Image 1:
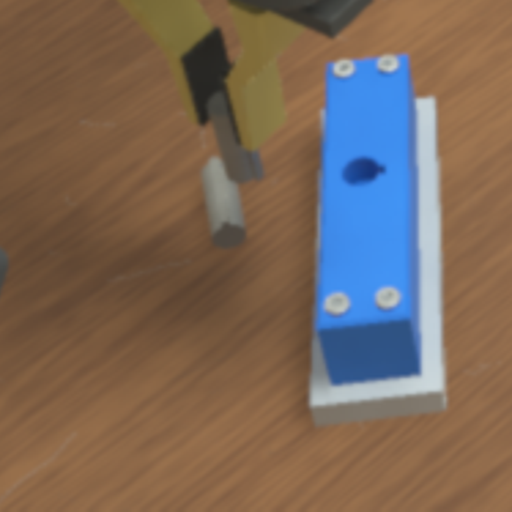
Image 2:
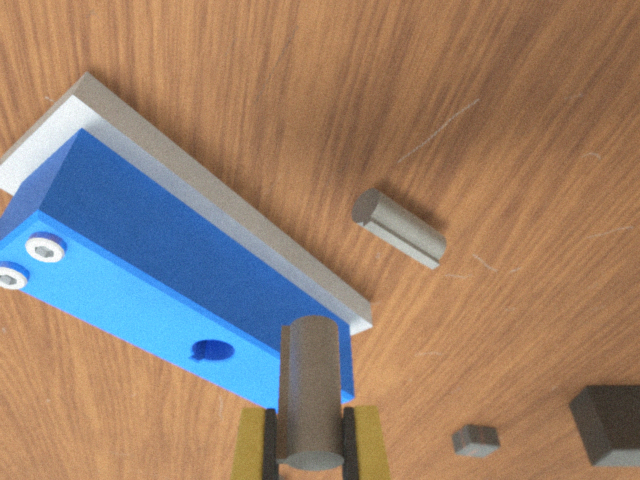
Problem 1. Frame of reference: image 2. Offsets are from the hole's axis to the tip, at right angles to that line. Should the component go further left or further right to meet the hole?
left
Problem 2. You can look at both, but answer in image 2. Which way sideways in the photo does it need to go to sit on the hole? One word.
left
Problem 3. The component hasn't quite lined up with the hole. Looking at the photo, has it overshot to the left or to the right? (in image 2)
It has overshot to the right.
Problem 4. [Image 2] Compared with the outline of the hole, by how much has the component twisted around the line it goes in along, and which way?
Clockwise, 38.3°.
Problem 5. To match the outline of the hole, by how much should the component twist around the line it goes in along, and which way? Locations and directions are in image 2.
Anticlockwise, 38.3°.
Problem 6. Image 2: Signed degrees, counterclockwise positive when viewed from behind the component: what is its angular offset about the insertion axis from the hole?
-38.3
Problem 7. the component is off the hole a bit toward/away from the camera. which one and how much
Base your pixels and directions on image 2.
toward, 22.4 mm
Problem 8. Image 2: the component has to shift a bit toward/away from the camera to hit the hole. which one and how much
away, 22.4 mm
